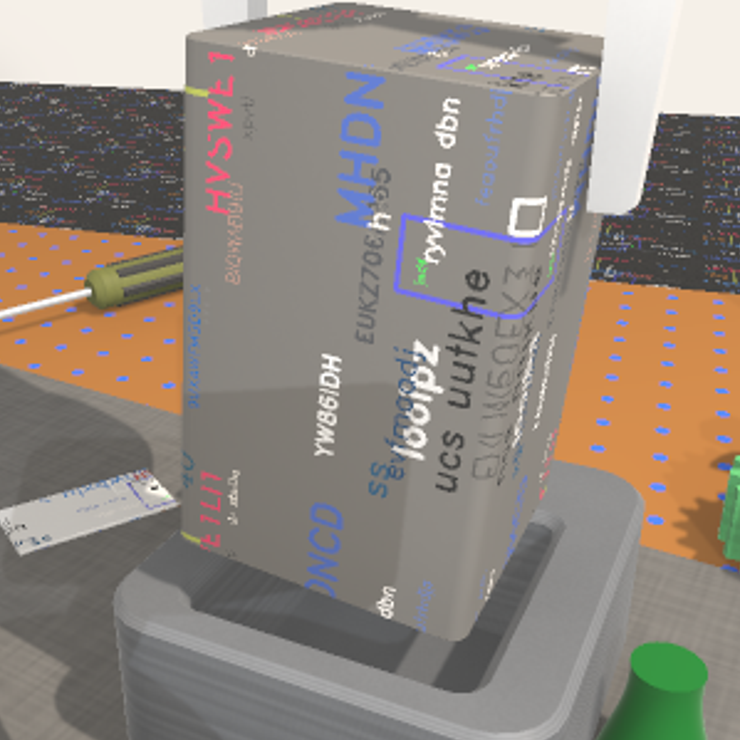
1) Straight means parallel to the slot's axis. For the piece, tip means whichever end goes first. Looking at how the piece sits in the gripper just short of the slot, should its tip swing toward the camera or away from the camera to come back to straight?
Its tip should swing 3° toward the camera.

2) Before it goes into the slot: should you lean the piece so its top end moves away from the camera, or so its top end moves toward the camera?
away

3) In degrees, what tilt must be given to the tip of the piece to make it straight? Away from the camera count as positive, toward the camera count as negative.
-3°

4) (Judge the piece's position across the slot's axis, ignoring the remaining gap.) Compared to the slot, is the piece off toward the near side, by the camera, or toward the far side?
Toward the far side, 1.2 mm.

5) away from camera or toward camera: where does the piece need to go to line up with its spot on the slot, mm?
toward camera, 1.2 mm

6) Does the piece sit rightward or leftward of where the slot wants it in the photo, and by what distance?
Leftward, 1.4 mm

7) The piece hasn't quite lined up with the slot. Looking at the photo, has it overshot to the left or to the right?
It has overshot to the left.

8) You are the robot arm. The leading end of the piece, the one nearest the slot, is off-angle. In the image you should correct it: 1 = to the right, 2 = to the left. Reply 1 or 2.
1

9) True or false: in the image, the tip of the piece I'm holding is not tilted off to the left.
False
